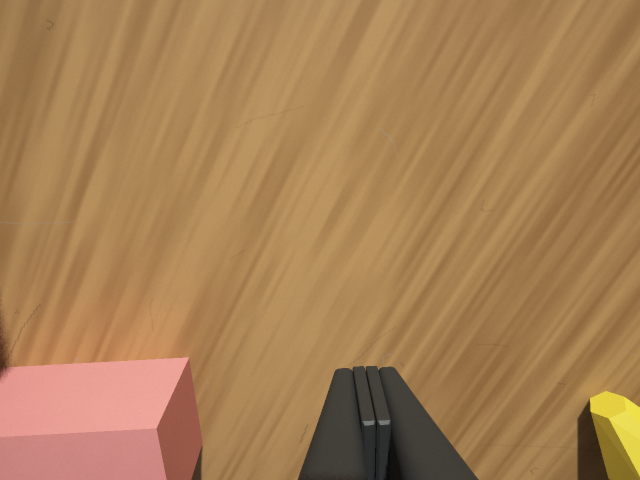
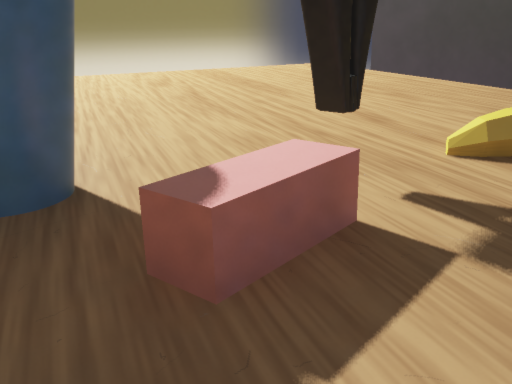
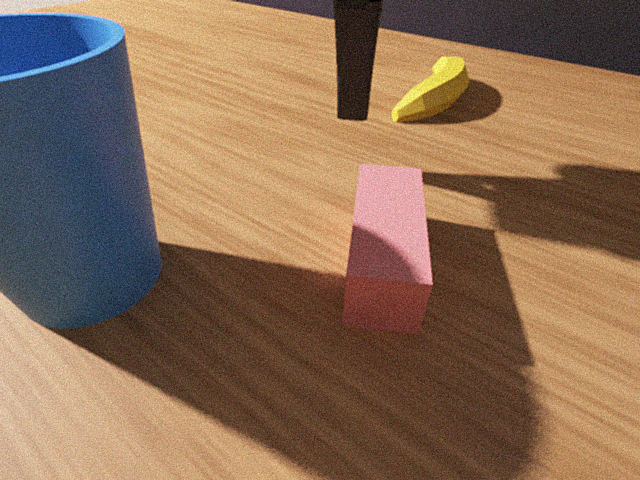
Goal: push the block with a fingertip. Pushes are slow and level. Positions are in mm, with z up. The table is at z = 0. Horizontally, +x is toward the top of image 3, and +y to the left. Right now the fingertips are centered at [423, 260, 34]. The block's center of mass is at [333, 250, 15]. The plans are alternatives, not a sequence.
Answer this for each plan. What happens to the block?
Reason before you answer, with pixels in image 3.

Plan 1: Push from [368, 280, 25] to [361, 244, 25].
Center of mass: [385, 238]
Path: [318, 178] to [393, 186]
Looking along the push, its line passes 29 mm left of the center of mass.
Pushing on the left turns it clockwise.
Answer: It slides, and turns clockwise by about 30° (seen from above).

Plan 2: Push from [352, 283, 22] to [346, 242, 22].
Center of mass: [385, 238]
Path: [313, 201] to [399, 209]
Looking along the push, its line passes 14 mm left of the center of mass.
Pushing on the left turns it clockwise.
Answer: It slides, and turns clockwise by about 35° (seen from above).
